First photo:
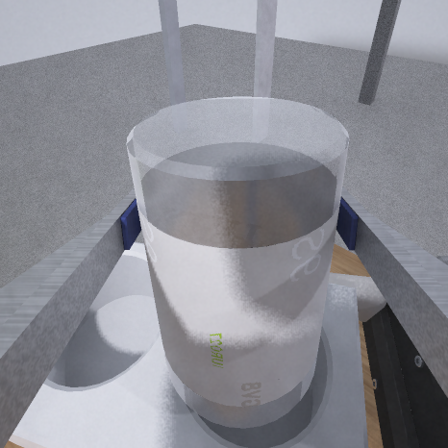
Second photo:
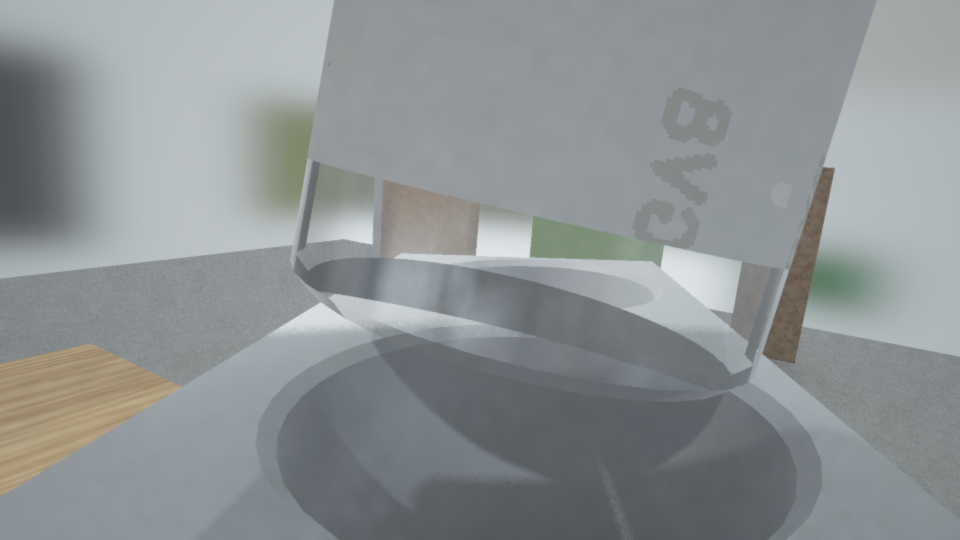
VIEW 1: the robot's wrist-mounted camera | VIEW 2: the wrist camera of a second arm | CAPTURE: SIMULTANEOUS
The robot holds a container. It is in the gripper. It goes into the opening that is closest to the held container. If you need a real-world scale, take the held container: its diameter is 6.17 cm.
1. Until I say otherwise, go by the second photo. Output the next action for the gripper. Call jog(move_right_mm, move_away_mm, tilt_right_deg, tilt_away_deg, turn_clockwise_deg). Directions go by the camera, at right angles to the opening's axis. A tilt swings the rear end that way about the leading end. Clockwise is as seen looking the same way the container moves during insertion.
jog(1.9, -5.5, -12, -3, 0)
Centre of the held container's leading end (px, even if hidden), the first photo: [240, 340]
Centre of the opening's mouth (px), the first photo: [253, 348]
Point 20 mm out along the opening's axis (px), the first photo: [254, 328]
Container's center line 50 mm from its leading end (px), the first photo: [238, 247]
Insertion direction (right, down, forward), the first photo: [0.02, 0.80, 0.60]
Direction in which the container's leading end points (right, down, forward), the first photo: [0.02, 0.91, 0.42]
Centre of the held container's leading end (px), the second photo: [515, 309]
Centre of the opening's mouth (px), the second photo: [526, 396]
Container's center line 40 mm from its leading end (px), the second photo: [586, 17]
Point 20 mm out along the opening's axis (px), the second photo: [531, 250]
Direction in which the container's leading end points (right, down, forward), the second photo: [-0.22, 0.96, 0.16]
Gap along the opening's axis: 11 mm
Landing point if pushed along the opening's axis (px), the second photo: [513, 380]
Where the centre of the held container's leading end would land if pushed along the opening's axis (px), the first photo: [240, 350]
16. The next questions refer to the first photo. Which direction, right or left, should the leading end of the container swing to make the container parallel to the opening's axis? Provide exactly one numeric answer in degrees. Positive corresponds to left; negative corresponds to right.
+1
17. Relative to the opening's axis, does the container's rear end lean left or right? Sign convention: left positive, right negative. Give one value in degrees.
+1
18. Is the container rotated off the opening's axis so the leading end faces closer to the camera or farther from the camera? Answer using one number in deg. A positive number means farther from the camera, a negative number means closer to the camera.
-12
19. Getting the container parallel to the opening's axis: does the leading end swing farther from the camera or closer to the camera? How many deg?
Farther, 12°
